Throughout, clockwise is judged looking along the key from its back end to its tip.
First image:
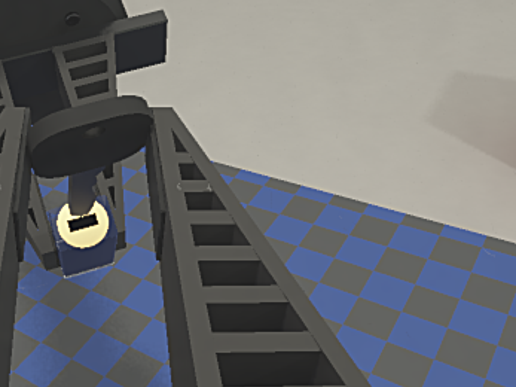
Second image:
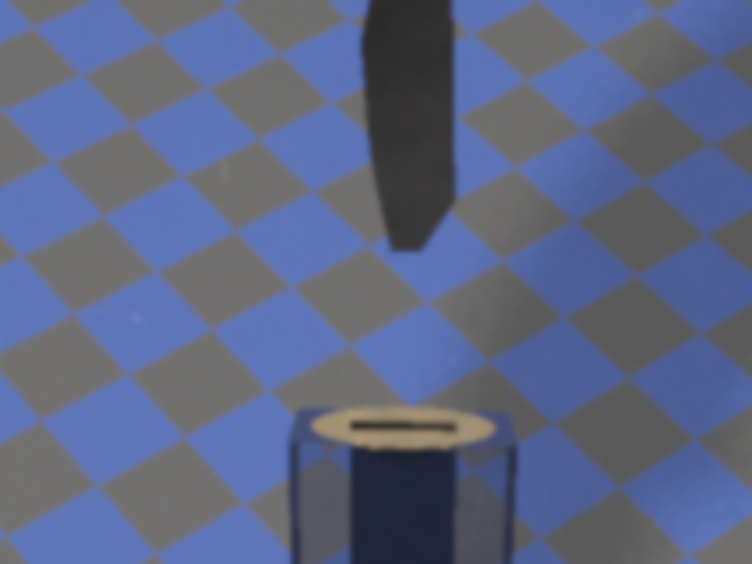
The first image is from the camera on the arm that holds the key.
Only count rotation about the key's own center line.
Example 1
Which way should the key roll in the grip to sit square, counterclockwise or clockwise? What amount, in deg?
17 degrees clockwise
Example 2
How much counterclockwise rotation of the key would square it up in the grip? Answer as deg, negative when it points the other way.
-17
